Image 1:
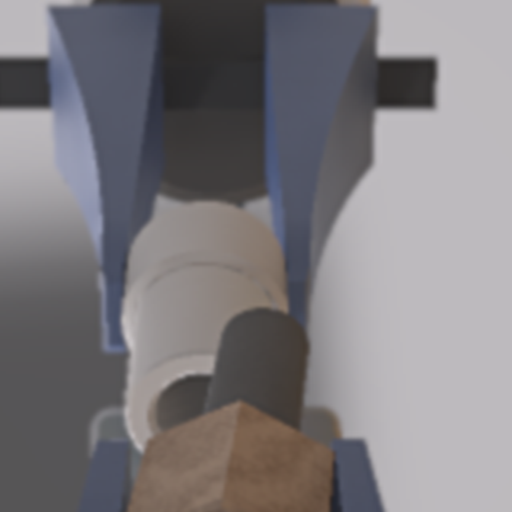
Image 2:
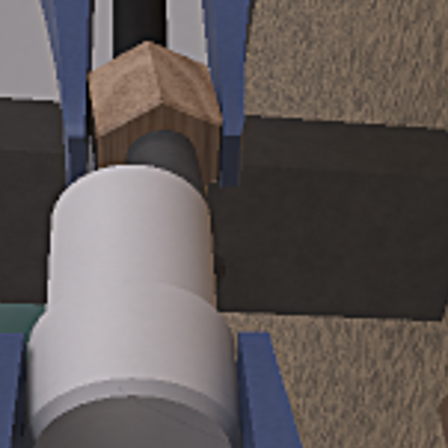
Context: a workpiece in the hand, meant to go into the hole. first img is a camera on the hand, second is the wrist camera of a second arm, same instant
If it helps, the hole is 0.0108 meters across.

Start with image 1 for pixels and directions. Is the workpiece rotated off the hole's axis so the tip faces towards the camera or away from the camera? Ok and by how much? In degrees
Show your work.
Tip at [266, 340]
20 mm back along its center line: [244, 460]
If it were straight, that would be at [271, 461]
The difference has a component of 0.4 px towards the camera
At about 8.67 px/mm, that's 0.4 / 8.67 = 0.0 mm
Its rear end leans asin(0.0 / 20) = 0° that way
=> 0°
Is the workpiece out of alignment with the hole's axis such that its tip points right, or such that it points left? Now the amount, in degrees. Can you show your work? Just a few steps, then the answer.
Tip at [266, 340]
20 mm back along its center line: [244, 460]
If it were straight, that would be at [271, 461]
The difference has a component of 26.3 px left
At about 11.01 px/mm, that's 26.3 / 11.01 = 2.4 mm
Its rear end leans asin(2.4 / 20) = 7° that way, so its tip points right
=> Right, 7°
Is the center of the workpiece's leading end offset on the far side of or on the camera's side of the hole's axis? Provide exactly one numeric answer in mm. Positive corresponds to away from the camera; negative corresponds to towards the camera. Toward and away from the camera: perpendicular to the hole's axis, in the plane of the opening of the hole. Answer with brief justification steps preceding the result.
Tip at [266, 340], hole at [203, 417]
Gap along the axis ≈ 4.1 mm
Pushed straight in, it lands at [265, 318]
Its miss has a component of 97.6 px towards the camera
Scale that way ≈ 7.65 px/mm
Offset = 97.6 / 7.65 = 12.8 mm
=> -12.8
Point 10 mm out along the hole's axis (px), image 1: [202, 474]
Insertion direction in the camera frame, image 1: [-0.02, -0.54, 0.84]
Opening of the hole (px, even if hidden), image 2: [131, 223]
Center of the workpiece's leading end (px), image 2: [188, 280]
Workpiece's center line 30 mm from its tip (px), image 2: [153, 126]
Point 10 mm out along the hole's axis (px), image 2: [130, 165]
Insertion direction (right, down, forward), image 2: [0.01, 0.68, -0.73]
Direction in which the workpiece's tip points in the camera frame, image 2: [0.13, 0.68, -0.73]
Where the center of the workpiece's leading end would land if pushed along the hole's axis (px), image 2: [189, 305]
